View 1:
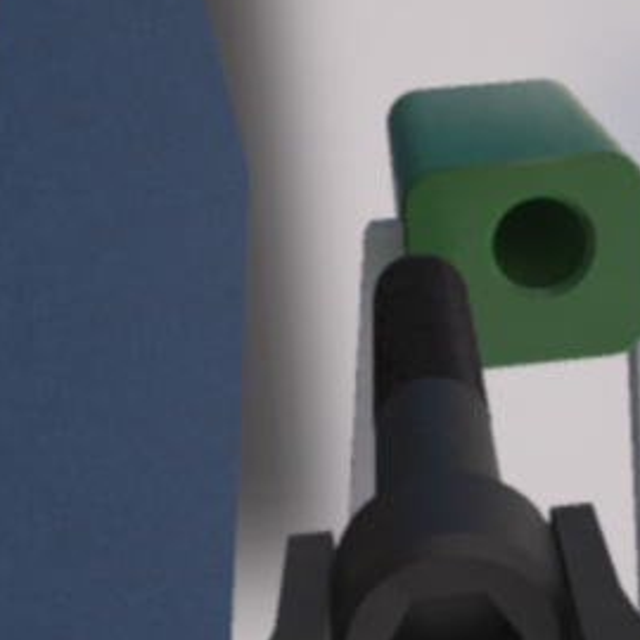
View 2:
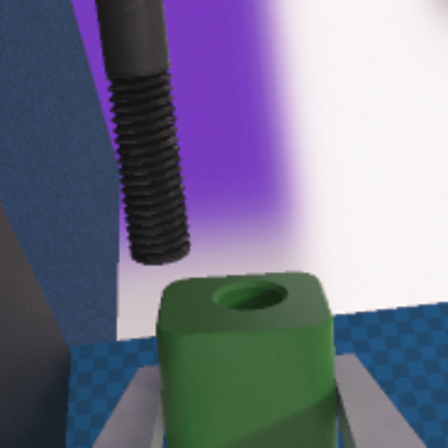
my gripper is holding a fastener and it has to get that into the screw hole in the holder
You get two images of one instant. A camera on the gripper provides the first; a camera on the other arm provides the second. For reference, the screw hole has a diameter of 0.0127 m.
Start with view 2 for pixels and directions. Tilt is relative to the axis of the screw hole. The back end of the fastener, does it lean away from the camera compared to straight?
No
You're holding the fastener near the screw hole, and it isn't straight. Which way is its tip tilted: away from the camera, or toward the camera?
away
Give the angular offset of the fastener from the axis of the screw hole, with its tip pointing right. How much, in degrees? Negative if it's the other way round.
1.5
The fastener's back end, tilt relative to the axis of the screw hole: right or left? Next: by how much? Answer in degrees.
1.5° left
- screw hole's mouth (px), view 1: x=540, y=246
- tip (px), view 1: x=420, y=295
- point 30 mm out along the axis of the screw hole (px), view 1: x=578, y=321
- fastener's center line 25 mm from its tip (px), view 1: x=428, y=383
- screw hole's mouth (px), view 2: x=250, y=294
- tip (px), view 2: x=160, y=253
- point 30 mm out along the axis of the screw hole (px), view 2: x=241, y=145
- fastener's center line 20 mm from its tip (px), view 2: x=148, y=153
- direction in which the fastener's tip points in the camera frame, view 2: [0.09, 0.95, 0.31]
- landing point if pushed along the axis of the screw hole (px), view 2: x=165, y=303
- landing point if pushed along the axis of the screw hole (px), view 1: x=415, y=270
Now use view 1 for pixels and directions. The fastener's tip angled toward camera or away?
toward
